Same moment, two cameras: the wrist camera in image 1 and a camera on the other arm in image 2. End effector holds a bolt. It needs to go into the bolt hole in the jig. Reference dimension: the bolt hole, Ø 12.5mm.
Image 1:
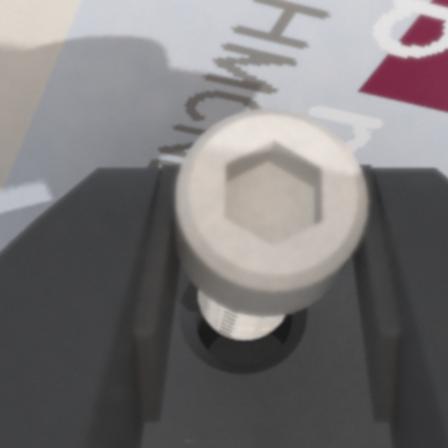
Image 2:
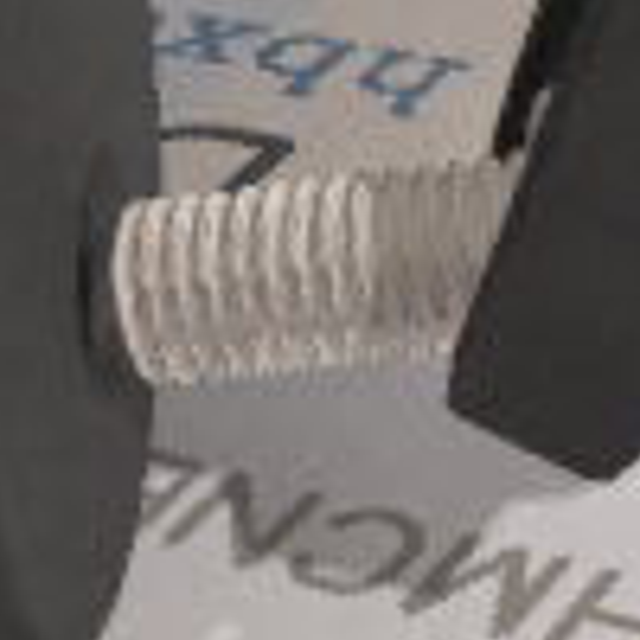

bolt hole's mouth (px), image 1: (243, 312)
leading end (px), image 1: (243, 295)
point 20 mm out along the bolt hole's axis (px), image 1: (238, 239)
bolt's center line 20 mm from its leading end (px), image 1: (257, 249)
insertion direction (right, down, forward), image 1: [0.01, 0.58, 0.81]
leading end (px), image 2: (143, 293)
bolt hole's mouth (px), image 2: (104, 274)
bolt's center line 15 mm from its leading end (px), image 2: (373, 266)
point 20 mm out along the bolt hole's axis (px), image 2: (426, 274)
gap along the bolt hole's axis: 0.23 cm
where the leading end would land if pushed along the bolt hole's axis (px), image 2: (106, 293)
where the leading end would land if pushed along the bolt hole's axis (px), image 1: (244, 303)
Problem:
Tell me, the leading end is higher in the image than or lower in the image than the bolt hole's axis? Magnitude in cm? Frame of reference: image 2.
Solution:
0.12 cm lower
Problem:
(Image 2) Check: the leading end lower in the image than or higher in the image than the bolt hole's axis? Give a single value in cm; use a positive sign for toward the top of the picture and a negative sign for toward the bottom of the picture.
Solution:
-0.12
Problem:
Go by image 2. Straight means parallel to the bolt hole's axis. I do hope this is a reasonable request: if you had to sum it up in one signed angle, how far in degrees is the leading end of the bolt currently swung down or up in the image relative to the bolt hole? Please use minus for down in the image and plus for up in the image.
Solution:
-6.3°
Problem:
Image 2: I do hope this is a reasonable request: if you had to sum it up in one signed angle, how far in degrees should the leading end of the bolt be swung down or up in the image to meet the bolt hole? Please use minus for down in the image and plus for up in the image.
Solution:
+6.3°
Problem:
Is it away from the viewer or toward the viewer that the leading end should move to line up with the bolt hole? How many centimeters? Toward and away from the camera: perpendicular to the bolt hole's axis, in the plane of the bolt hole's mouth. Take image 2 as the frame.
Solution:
0.06 cm toward
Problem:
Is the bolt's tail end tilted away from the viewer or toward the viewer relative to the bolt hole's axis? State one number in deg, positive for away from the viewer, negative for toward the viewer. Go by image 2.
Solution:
-10.2
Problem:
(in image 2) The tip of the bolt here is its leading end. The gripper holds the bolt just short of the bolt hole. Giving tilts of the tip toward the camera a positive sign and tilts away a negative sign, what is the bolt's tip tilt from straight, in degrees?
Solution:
-10.2°
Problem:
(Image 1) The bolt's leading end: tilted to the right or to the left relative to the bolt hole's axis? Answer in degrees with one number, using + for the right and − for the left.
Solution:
-5.1
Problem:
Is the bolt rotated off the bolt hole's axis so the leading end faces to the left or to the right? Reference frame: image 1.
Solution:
left
